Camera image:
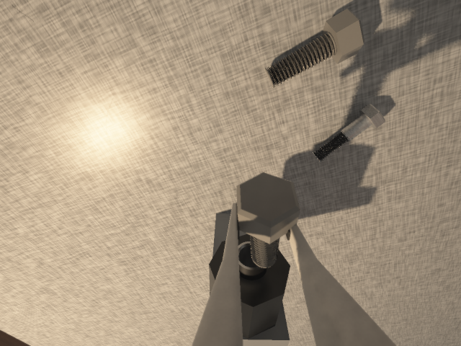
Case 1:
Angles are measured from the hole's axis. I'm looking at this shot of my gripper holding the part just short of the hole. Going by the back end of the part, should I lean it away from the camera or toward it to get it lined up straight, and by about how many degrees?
Away from the camera, 16°
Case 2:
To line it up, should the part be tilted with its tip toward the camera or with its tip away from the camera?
Tilt it 16° with its tip toward the camera.
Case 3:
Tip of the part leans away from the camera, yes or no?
Yes
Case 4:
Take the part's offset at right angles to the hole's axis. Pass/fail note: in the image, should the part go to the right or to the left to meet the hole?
To the left
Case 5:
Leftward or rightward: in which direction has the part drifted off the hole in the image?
Rightward
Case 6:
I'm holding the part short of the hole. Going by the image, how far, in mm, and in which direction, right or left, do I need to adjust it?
7.6 mm, left
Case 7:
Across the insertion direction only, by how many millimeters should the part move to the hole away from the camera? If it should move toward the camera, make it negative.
+4.1 mm
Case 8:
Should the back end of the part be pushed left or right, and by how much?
Right, 4°
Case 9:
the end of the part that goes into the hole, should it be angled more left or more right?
left
